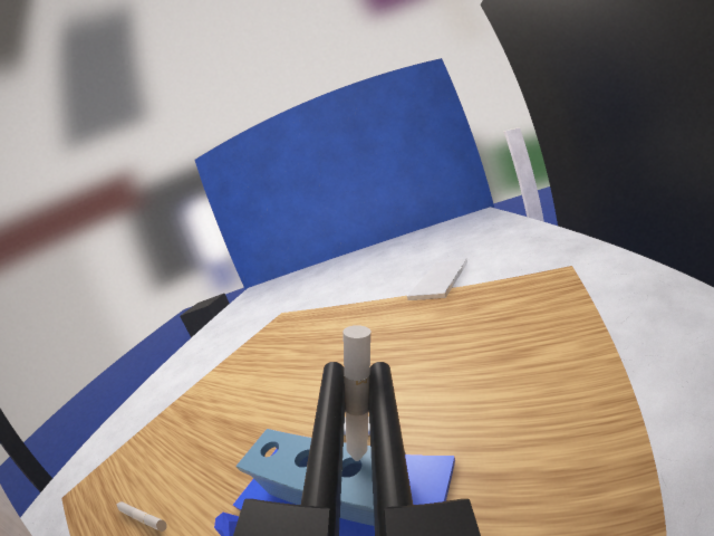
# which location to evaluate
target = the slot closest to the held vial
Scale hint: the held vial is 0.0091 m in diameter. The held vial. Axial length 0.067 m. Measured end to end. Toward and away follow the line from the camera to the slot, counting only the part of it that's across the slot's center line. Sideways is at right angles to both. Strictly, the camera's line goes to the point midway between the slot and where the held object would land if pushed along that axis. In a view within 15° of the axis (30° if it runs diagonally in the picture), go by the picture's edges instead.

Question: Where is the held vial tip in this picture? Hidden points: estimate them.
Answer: (356, 459)
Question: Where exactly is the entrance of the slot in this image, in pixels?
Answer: (349, 467)
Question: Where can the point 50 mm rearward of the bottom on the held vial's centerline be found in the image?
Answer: (356, 373)
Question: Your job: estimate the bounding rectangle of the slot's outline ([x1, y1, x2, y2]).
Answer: [337, 457, 361, 477]
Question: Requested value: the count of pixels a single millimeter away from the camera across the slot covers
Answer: 1.6
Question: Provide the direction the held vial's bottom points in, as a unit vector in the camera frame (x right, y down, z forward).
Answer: [0.00, 0.97, 0.26]
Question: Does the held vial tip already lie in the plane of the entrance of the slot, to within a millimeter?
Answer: Yes
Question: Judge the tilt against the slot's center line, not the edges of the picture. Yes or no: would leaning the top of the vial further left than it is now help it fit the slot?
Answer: yes
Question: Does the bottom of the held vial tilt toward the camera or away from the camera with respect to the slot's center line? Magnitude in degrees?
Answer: Away, 9 degrees
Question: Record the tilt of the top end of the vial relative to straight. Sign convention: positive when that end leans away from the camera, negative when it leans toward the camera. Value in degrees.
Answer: -9°
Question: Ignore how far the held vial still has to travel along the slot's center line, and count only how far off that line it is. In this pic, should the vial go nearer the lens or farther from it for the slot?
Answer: Nearer
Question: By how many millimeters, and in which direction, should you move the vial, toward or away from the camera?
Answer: 1.3 mm toward the camera
